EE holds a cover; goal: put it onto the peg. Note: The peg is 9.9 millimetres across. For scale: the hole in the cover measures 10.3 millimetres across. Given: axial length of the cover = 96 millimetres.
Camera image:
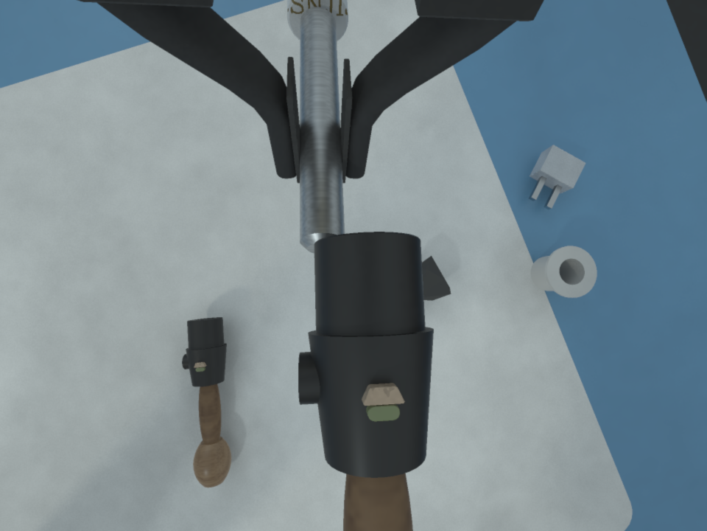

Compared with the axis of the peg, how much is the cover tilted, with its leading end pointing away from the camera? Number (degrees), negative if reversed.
-12
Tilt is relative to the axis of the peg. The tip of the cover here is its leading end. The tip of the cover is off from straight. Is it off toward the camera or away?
toward
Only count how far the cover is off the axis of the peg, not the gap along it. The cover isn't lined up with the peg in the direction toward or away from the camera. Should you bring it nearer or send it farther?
Farther
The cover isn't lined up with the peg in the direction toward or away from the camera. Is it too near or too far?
Too near
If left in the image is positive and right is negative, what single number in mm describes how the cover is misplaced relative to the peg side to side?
-9.0 mm
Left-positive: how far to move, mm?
9.0 mm
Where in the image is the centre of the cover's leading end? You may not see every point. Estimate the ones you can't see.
(367, 242)
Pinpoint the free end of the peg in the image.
(322, 248)
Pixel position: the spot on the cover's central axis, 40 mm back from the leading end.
(375, 462)
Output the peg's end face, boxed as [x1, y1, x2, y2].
[307, 242, 338, 254]
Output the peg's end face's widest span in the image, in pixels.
31 px
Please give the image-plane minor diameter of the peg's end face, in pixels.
11 px
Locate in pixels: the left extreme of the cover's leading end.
(314, 243)
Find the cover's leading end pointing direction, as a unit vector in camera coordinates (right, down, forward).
[-0.03, -0.99, 0.10]
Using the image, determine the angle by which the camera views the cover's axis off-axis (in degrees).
80 deg
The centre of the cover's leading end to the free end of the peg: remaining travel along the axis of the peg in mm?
2.2 mm
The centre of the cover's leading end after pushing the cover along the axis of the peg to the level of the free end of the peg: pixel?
(366, 231)
